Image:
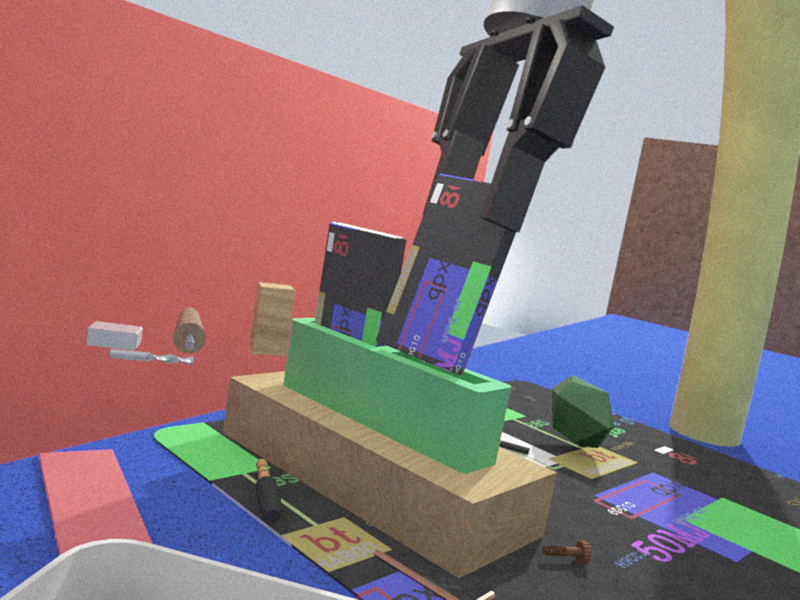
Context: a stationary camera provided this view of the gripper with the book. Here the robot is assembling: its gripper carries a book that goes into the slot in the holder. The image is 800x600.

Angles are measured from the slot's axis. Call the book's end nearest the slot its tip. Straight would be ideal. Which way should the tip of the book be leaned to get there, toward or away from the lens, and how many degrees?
Away from the lens, 12°
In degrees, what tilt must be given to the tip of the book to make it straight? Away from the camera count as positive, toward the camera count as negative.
+12°
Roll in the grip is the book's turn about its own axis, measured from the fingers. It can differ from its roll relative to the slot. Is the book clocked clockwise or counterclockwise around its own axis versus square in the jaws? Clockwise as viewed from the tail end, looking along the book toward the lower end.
Counterclockwise
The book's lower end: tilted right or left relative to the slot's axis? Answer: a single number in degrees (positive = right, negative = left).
-11
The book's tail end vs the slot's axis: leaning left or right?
Right
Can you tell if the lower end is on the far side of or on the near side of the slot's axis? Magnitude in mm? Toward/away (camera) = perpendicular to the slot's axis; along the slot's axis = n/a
Unclear from this view: probably between 7 mm to the near side and 3 mm to the far side. A closer look or another angle would help.
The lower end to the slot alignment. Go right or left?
Right
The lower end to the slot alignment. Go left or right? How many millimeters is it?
Right, 13 mm
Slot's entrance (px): (439, 366)
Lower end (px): (417, 357)
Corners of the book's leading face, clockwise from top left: (376, 341), (386, 344), (460, 375), (451, 372)
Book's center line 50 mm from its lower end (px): (448, 274)
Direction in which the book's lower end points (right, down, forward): [-0.36, 0.93, -0.04]
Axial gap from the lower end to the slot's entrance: 3 mm
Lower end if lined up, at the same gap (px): (440, 361)
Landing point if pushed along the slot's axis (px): (416, 363)
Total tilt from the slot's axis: 16°
